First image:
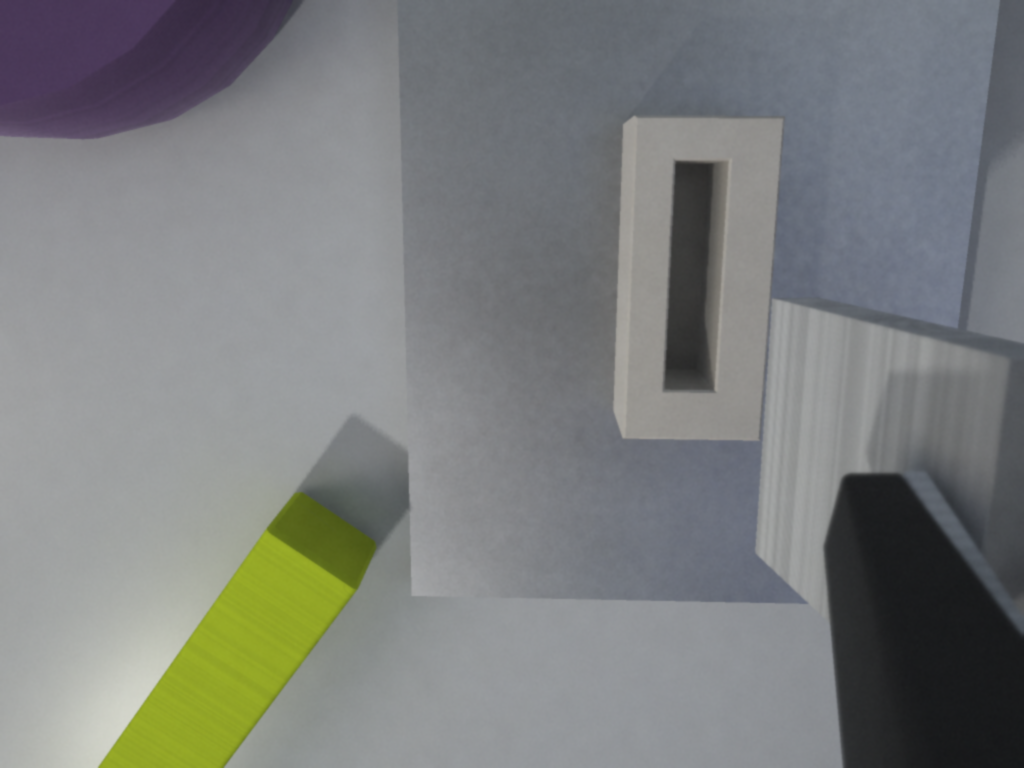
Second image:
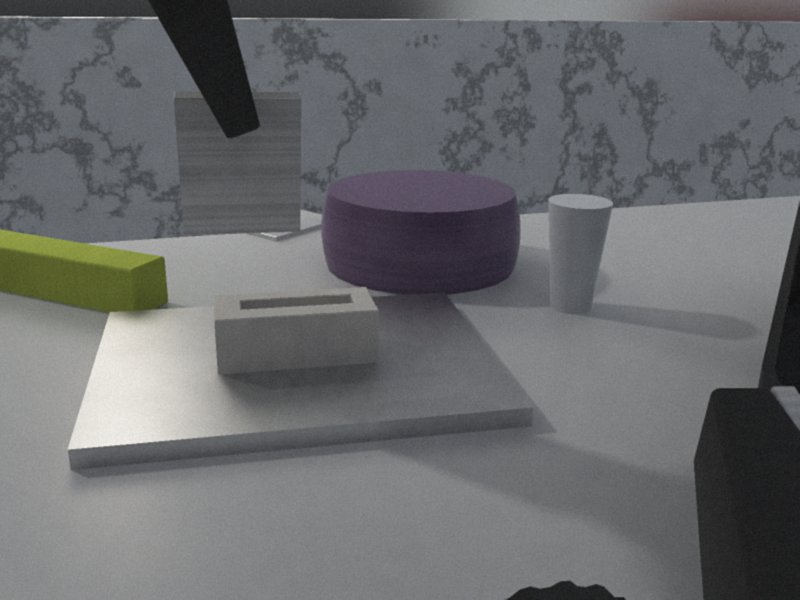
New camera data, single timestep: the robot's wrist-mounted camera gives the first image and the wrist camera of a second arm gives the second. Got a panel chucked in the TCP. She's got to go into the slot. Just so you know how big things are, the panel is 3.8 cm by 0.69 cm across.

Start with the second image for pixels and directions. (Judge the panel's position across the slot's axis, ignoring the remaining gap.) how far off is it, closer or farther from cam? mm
closer, 9.4 mm

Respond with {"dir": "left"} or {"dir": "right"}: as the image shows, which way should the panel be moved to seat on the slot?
{"dir": "right"}

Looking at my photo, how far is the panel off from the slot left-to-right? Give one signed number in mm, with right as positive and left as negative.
-17.9 mm

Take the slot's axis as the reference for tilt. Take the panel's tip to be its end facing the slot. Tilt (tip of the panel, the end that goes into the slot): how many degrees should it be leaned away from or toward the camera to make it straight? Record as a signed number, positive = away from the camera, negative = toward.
-10°

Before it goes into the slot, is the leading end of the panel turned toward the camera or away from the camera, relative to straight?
away

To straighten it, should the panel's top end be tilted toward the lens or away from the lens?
Away from the lens, 10 degrees.
